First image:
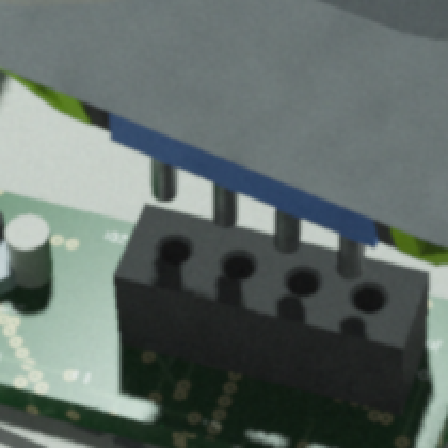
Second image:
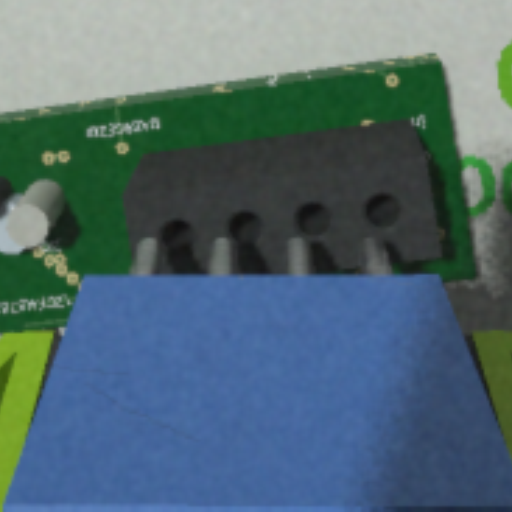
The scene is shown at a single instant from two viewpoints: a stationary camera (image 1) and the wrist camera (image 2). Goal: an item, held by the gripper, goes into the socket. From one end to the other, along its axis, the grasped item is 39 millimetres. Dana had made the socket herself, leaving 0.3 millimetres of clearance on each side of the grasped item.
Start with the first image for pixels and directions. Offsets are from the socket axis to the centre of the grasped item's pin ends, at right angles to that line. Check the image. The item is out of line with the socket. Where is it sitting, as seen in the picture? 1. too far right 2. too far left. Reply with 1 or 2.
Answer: 2
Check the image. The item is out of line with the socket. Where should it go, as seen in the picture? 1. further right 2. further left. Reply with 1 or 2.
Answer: 1
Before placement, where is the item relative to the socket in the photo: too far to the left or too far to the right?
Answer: It's too far to the left.
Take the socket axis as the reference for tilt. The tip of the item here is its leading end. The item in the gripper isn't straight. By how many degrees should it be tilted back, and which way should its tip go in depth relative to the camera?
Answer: 4°, tip toward the camera
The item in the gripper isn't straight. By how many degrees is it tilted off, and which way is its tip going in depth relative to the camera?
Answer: 4°, tip away from the camera
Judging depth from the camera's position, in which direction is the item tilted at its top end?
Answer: Toward the camera's position
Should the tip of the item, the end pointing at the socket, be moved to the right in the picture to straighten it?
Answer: Yes
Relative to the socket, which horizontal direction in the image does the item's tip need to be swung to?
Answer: Right
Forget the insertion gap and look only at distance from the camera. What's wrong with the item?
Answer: Too far from the camera.
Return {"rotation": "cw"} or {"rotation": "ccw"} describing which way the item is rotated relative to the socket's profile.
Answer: {"rotation": "cw"}
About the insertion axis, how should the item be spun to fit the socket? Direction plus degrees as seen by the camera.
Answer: CCW 8°
